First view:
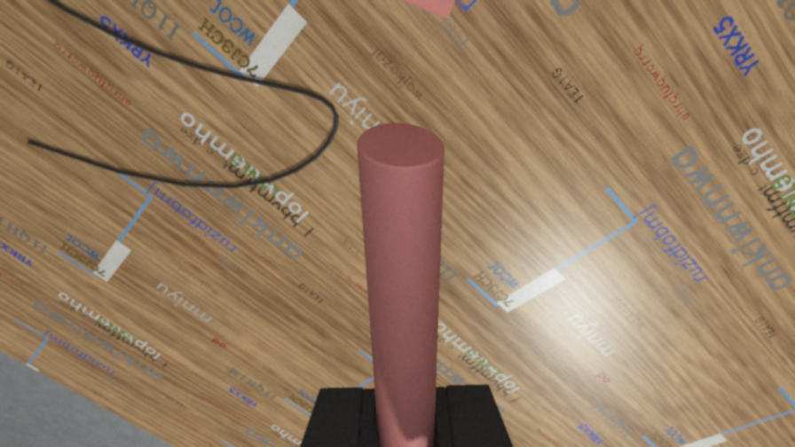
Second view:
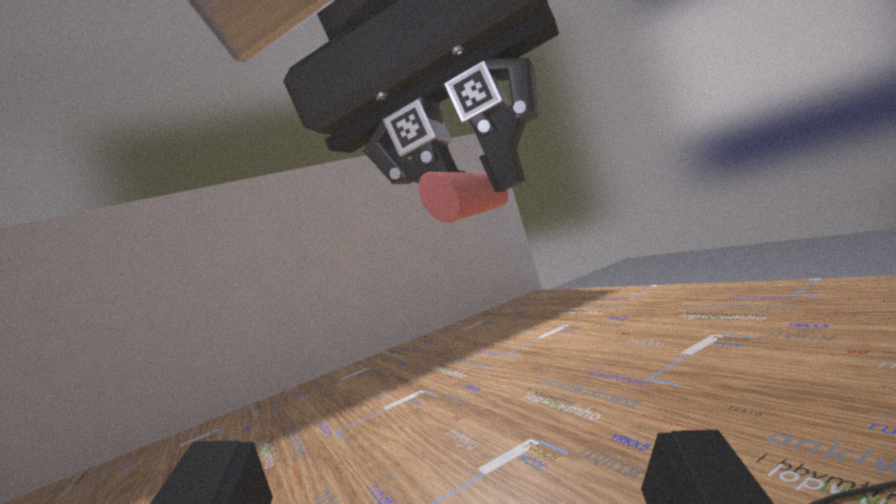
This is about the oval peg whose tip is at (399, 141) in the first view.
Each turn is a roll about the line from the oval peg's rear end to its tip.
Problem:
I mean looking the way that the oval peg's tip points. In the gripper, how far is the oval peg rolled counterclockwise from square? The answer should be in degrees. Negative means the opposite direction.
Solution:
-9
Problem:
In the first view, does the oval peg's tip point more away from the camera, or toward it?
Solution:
Toward
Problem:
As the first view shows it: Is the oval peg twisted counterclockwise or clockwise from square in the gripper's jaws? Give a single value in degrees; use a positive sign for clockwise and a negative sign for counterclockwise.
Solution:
-9
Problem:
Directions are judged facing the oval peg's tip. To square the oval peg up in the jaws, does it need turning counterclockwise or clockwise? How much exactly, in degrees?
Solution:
Clockwise, 9 deg
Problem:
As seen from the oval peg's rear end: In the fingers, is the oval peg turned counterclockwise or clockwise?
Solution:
Clockwise
